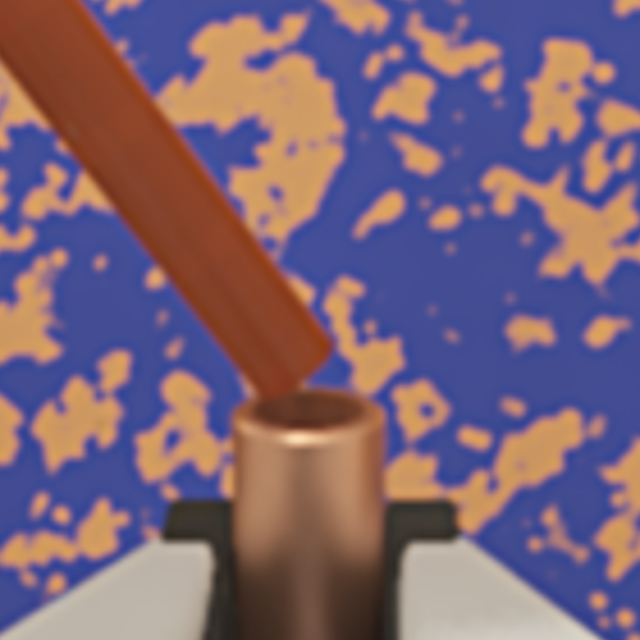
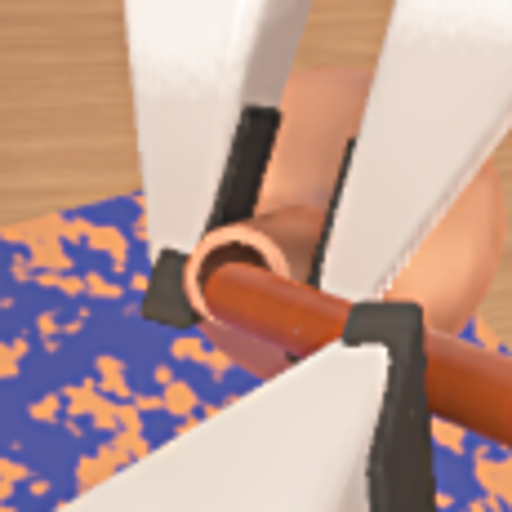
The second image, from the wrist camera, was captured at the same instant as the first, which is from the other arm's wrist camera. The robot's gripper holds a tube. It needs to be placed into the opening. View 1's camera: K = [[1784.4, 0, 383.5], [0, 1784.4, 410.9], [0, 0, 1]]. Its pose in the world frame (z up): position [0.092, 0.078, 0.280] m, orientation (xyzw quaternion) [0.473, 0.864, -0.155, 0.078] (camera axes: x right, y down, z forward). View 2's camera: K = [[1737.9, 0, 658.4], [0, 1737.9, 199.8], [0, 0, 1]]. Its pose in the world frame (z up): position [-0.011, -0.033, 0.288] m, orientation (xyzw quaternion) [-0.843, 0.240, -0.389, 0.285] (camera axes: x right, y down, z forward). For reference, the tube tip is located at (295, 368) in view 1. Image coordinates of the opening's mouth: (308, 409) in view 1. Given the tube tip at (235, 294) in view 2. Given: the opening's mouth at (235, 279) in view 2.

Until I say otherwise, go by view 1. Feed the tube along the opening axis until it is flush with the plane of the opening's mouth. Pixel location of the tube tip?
(296, 404)
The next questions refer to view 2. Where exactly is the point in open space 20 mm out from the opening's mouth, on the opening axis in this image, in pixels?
(180, 306)
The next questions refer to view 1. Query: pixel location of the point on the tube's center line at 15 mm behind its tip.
(154, 181)
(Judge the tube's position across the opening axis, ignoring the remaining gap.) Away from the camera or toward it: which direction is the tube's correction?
Toward the camera.
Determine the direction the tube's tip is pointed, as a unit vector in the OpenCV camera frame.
[0.55, 0.74, 0.39]
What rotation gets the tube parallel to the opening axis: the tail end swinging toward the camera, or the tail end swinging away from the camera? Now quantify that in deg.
6 degrees away
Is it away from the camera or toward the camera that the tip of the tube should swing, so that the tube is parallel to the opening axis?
toward
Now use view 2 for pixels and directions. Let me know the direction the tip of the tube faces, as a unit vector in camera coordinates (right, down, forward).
[-0.58, -0.11, 0.81]
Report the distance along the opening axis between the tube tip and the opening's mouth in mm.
2.4 mm
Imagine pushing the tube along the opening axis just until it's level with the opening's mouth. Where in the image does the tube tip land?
(241, 291)
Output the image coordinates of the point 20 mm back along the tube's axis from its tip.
(326, 330)
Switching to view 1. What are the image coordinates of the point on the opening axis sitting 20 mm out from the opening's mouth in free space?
(305, 94)
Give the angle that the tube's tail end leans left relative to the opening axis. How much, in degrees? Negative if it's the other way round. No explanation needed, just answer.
34
